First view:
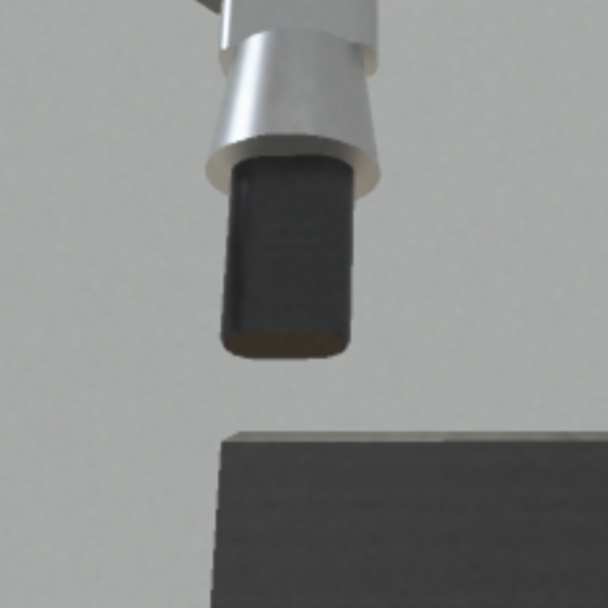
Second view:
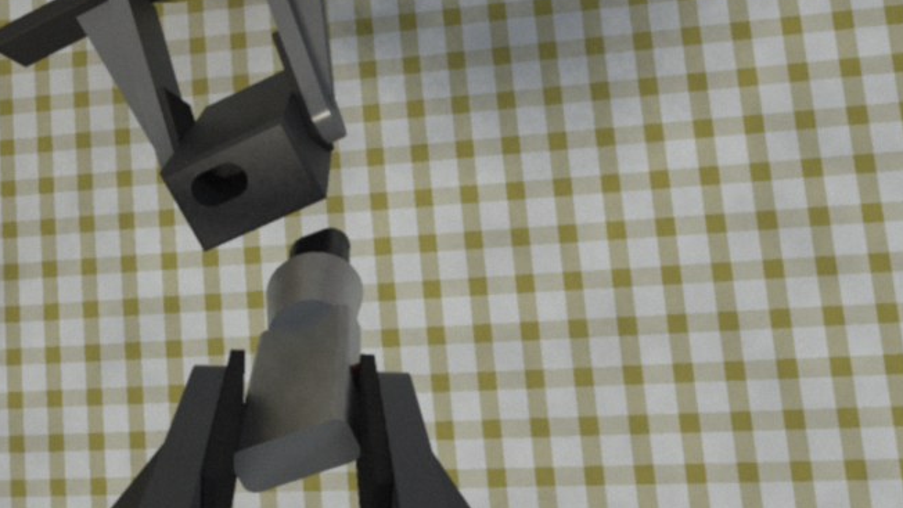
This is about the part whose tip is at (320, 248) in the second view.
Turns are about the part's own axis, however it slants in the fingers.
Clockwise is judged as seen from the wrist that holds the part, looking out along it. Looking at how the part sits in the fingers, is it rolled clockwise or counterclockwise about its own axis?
Counterclockwise
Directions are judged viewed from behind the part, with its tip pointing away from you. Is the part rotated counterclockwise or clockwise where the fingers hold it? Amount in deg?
Counterclockwise, 26°
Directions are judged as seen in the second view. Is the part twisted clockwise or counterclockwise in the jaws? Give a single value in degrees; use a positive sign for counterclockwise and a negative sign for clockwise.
+26
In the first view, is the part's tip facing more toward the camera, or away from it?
Toward
